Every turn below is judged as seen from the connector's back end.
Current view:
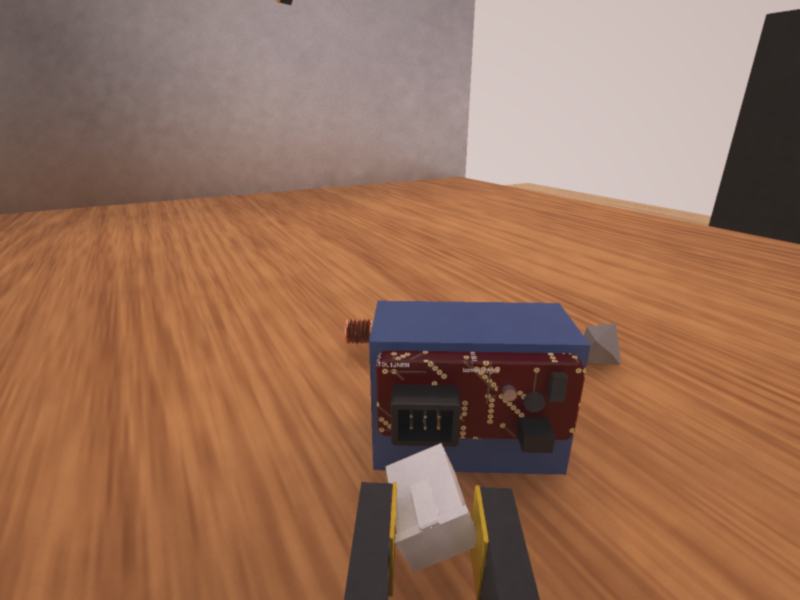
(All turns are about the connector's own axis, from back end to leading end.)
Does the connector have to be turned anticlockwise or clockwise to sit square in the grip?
clockwise
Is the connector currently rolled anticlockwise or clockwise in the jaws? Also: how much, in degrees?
anticlockwise, 23°
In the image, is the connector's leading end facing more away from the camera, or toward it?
away
